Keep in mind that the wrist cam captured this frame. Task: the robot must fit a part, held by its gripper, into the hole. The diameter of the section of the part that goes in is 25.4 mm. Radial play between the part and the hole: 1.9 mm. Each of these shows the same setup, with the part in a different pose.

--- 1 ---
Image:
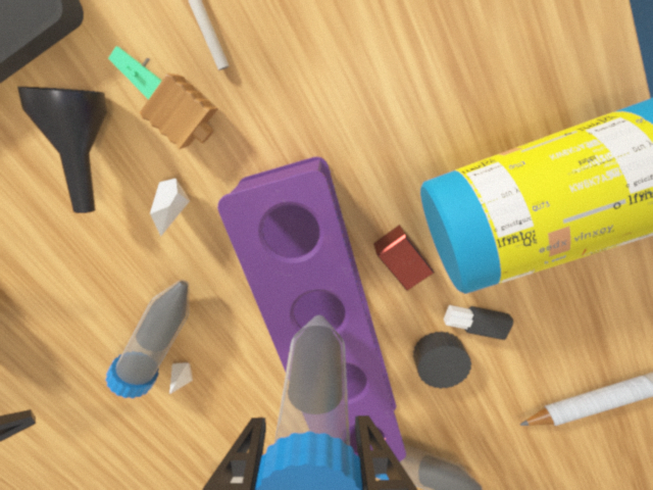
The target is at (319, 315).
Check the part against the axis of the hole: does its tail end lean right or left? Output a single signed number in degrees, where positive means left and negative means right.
0
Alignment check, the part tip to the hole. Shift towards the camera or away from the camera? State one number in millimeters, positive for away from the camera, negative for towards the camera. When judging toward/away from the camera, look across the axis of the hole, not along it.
4.2
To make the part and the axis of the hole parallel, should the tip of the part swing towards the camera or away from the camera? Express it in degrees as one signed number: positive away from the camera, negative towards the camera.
0
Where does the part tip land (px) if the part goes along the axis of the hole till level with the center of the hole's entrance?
(320, 309)
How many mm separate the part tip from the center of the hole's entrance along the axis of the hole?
10.9 mm

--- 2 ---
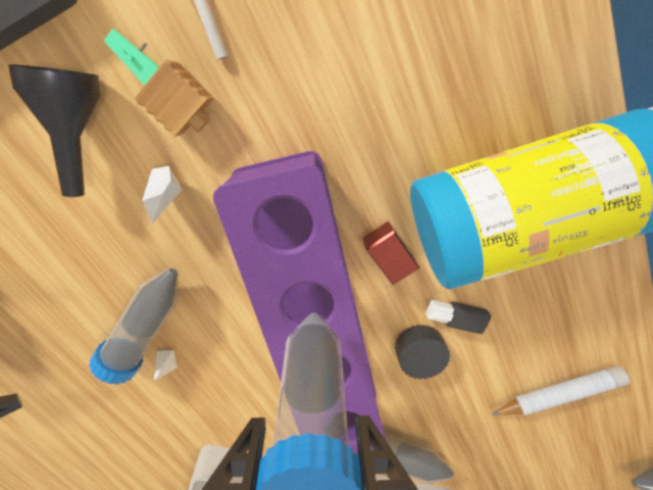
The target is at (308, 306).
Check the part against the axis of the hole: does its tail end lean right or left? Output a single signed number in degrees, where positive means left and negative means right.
0
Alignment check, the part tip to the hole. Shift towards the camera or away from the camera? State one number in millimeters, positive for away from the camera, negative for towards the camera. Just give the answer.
4.5
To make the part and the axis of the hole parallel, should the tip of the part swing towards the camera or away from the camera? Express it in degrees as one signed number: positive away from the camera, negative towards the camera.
0
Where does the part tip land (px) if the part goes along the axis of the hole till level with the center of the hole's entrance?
(314, 299)
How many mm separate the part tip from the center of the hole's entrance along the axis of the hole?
17.6 mm

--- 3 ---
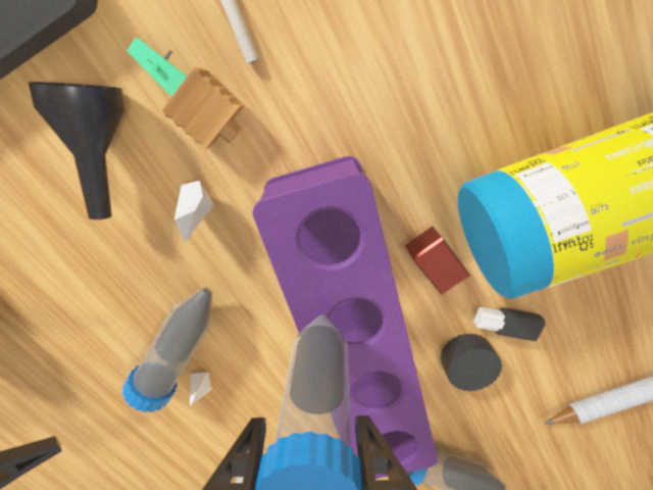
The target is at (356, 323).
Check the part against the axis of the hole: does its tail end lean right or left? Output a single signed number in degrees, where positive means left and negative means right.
3
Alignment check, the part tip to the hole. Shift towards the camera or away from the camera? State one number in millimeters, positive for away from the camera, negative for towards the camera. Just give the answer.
4.9
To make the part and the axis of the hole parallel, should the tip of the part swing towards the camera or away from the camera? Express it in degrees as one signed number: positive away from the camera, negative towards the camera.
-1
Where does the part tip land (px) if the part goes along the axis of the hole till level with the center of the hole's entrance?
(322, 319)
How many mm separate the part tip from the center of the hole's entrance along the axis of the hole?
0.8 mm

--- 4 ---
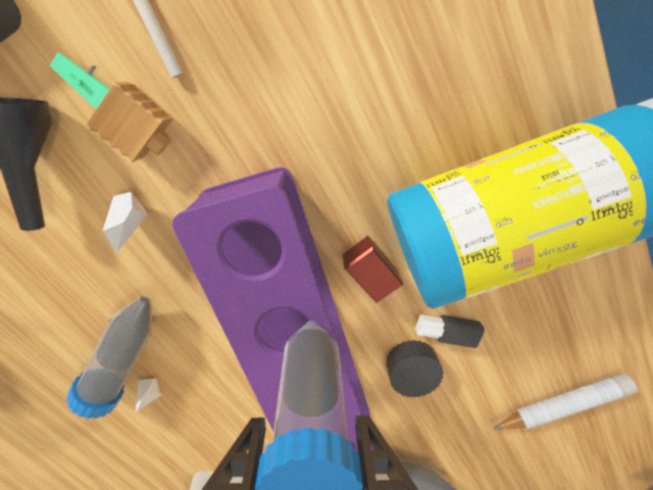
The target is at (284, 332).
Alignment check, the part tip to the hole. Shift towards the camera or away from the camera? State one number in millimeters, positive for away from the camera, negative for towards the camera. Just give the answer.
7.3
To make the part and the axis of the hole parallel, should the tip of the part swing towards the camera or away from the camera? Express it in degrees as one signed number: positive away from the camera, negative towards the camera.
-4
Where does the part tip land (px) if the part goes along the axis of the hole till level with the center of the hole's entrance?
(312, 323)
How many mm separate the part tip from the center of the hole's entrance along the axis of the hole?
2.6 mm

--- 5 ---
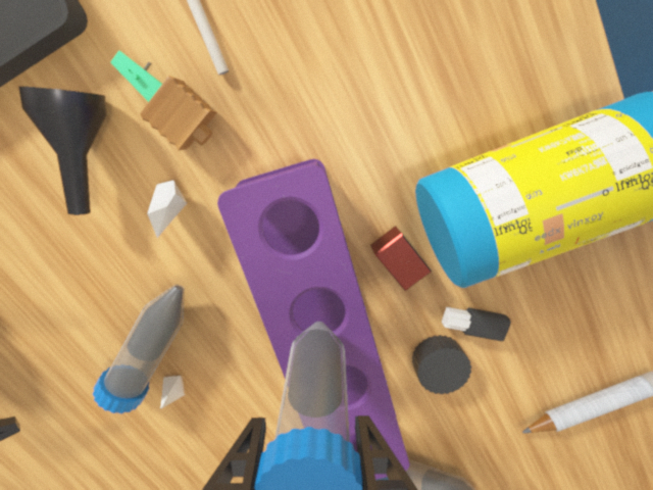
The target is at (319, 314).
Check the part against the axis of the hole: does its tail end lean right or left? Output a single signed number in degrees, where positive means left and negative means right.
2
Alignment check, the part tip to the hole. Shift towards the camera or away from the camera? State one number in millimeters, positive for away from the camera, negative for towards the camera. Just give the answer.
-2.3
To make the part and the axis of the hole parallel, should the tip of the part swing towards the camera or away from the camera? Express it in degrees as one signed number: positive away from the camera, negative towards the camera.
2
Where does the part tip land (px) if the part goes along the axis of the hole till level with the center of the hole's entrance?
(319, 318)
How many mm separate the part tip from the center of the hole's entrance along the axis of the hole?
8.9 mm

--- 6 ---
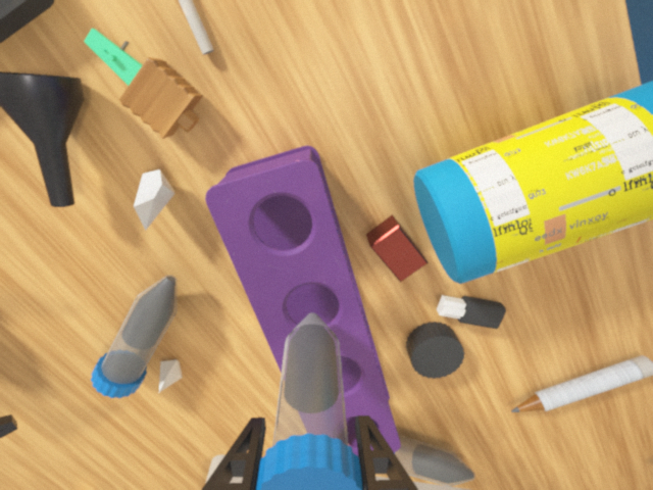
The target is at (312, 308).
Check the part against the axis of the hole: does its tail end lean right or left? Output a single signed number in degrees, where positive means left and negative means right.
0
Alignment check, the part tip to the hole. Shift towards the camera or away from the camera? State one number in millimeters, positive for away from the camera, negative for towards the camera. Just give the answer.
0.0
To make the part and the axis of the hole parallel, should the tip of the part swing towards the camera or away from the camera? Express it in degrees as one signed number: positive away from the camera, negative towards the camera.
0
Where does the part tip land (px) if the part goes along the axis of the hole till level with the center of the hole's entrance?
(312, 308)
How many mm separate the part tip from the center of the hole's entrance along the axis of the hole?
8.5 mm

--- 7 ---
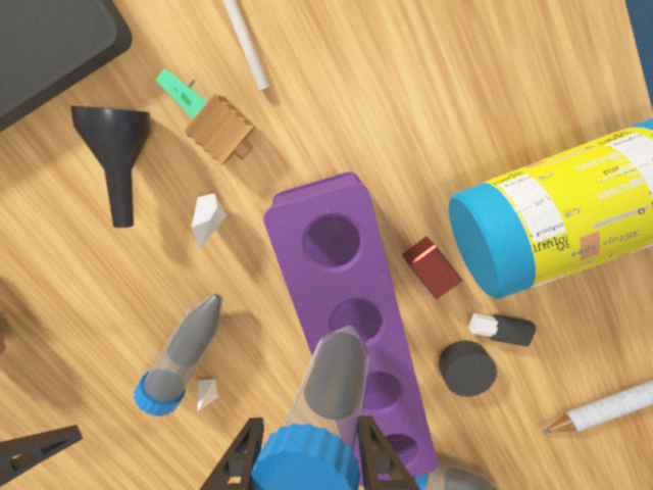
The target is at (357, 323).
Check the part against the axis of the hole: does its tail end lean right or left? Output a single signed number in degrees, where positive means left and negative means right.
13
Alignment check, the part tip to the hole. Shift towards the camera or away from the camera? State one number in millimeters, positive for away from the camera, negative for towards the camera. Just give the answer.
6.1
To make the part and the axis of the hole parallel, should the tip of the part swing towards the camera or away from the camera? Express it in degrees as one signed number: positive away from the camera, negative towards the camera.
-4
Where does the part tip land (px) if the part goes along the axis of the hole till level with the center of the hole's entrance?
(347, 316)
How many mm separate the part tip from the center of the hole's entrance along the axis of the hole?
15.4 mm

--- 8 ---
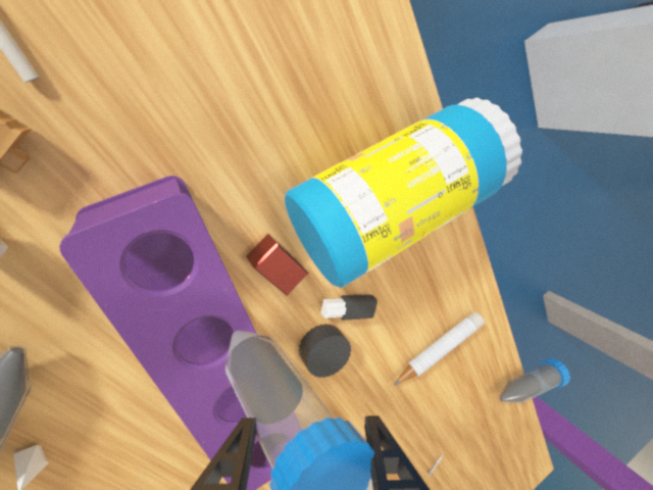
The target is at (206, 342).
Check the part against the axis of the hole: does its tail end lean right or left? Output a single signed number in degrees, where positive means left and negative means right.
-6
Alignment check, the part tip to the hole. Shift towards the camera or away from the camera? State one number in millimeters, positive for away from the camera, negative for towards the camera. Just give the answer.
5.9
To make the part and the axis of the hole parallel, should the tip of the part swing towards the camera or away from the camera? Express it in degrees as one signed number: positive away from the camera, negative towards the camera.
-2
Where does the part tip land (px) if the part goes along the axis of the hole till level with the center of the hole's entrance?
(233, 323)
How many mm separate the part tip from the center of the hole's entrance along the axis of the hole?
12.2 mm
